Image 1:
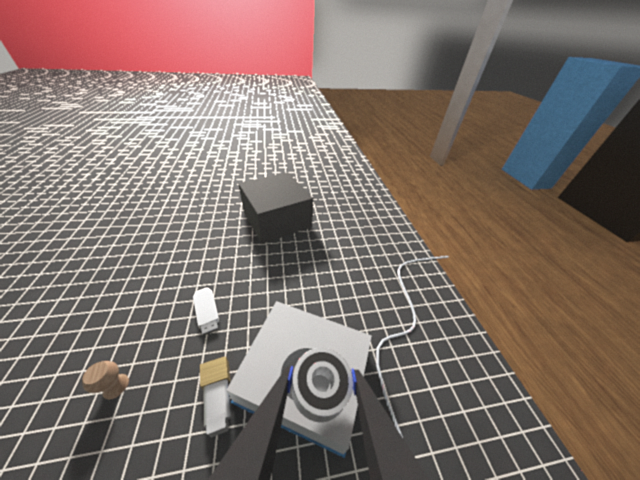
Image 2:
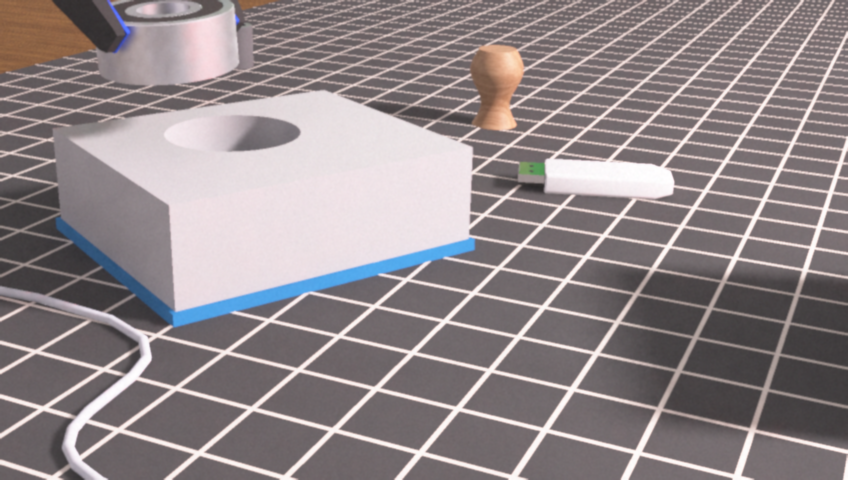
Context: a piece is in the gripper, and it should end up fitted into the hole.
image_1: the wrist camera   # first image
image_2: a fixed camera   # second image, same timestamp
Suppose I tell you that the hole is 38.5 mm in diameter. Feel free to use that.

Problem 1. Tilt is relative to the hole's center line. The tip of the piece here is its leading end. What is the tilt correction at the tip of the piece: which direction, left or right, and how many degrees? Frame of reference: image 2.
Left, 3°

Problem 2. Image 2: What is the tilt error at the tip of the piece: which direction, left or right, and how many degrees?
Right, 3°

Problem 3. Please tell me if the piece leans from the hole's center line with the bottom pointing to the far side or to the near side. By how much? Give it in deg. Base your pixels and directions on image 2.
far side, 3°

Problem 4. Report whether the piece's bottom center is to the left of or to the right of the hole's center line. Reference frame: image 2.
left

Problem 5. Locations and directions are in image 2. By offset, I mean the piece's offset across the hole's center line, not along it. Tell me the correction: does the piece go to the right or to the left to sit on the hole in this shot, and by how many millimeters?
To the right, 16.7 millimeters
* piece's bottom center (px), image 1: (319, 386)
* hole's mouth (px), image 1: (305, 373)
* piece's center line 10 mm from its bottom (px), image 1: (321, 381)
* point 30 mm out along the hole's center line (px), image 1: (306, 357)
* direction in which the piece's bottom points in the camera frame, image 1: [-0.12, 0.74, 0.66]
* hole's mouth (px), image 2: (233, 132)
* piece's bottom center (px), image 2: (169, 65)
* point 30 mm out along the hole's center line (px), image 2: (229, 27)
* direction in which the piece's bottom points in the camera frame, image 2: [0.02, 0.91, 0.41]
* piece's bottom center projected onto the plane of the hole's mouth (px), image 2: (173, 131)
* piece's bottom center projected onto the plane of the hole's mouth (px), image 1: (318, 395)
